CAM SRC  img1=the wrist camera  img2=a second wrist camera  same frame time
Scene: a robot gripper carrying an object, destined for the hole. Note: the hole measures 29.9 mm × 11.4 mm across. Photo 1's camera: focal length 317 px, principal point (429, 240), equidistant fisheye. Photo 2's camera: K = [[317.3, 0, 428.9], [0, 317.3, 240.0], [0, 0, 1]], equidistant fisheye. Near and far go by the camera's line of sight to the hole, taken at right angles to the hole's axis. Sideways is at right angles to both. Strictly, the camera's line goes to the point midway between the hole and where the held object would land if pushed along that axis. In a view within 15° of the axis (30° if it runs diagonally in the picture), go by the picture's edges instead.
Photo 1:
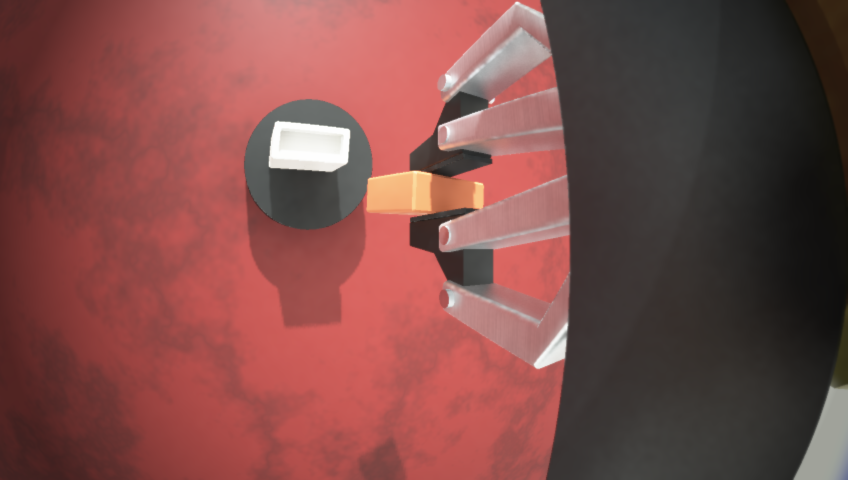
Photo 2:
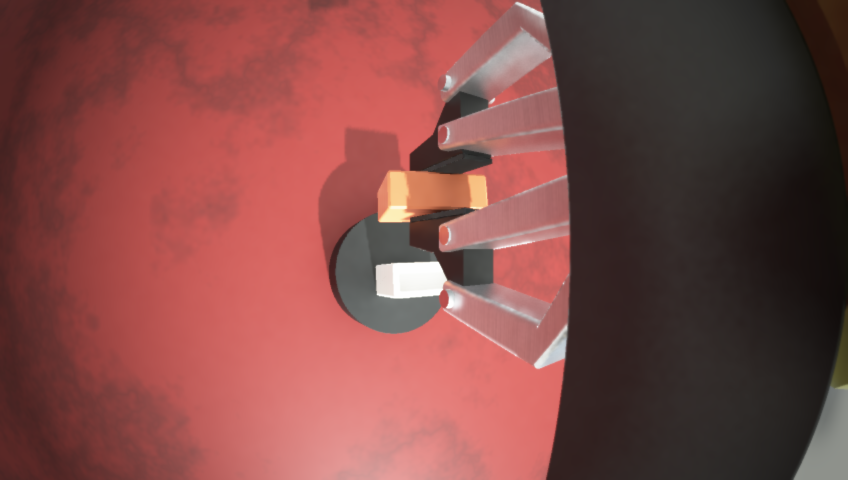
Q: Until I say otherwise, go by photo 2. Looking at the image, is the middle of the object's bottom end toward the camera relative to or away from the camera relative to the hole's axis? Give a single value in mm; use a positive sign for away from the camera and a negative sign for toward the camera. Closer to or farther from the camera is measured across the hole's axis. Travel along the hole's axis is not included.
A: -20.6

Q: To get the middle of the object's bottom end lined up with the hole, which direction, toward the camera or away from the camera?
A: Away

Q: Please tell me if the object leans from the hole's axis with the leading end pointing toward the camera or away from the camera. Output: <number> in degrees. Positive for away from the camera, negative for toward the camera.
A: 11.5

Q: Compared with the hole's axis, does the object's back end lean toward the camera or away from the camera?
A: Toward
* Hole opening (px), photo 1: (311, 142)
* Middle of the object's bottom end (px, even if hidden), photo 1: (403, 198)
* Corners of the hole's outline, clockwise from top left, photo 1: (280, 127), (344, 134), (342, 157), (278, 152)
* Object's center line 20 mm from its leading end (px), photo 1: (445, 196)
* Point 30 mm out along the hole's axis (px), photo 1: (326, 124)
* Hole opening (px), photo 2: (426, 279)
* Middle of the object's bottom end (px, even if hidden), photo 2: (419, 206)
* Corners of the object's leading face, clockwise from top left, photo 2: (379, 192), (456, 194), (458, 220), (379, 220)
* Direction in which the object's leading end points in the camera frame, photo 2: [-0.28, 0.10, 0.96]
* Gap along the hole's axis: 45.3 mm
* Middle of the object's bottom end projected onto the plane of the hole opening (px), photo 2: (378, 225)
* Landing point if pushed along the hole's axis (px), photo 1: (359, 203)

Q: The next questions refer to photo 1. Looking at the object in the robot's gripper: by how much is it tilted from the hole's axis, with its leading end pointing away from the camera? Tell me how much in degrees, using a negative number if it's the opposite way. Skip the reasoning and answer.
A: -10.1

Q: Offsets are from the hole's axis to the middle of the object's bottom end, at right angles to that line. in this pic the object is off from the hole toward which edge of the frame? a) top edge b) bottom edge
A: b

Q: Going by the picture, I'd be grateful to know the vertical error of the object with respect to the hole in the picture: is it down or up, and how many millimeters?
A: Down, 35.3 mm

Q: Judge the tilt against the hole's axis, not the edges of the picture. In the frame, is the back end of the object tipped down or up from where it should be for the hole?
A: down

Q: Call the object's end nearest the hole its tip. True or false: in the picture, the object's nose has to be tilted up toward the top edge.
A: False
